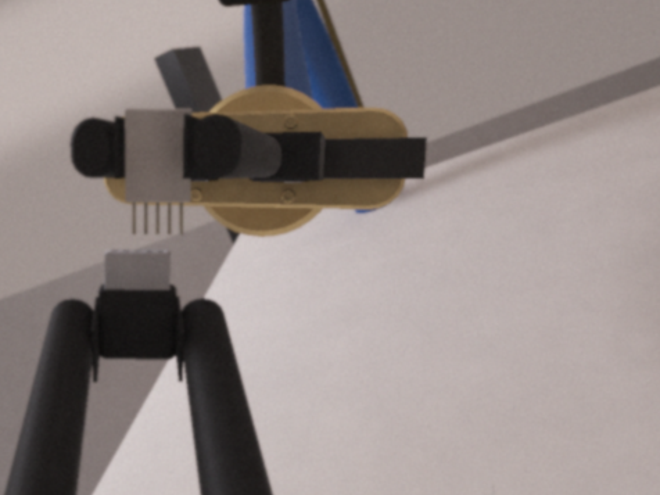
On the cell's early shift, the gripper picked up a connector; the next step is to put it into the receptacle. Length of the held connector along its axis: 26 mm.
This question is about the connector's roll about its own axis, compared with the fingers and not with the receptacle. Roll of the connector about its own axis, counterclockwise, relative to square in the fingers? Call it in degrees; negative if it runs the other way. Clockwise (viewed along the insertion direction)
17
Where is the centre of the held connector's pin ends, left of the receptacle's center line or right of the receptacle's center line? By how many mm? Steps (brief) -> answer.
Leading end at [157, 234], receptacle at [137, 251]
Gap along the axis ≈ 3.8 mm
Pushed straight in, it lands at [157, 251]
Its miss has a component of 19.6 px right
Scale that way ≈ 4.59 px/mm
Offset = 19.6 / 4.59 = 4.3 mm
Final answer: right, 4.3 mm
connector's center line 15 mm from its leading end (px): [158, 164]
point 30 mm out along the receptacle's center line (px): [137, 110]
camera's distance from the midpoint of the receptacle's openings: 13.4 cm
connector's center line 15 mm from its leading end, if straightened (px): [158, 164]
